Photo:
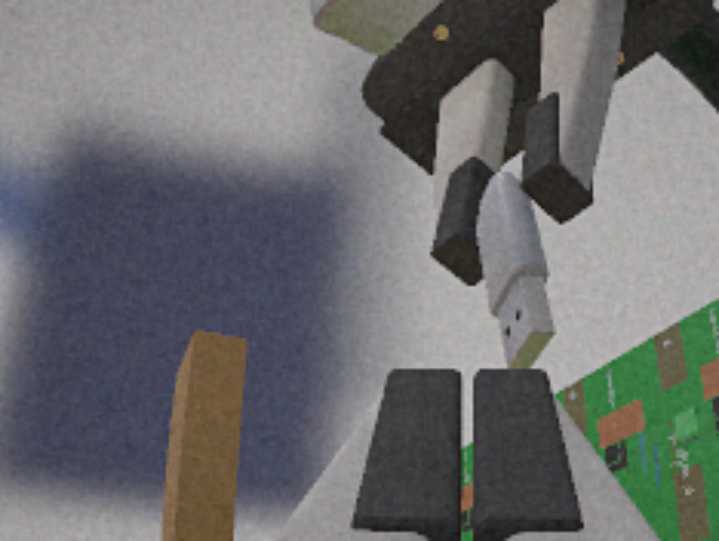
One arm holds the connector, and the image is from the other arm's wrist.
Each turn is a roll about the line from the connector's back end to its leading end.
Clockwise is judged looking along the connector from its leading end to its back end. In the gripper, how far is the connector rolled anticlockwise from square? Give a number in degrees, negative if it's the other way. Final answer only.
27

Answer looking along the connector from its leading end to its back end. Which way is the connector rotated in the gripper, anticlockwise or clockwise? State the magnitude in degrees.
anticlockwise, 27 degrees

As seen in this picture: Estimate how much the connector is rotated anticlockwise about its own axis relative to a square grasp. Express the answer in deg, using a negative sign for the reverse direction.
27
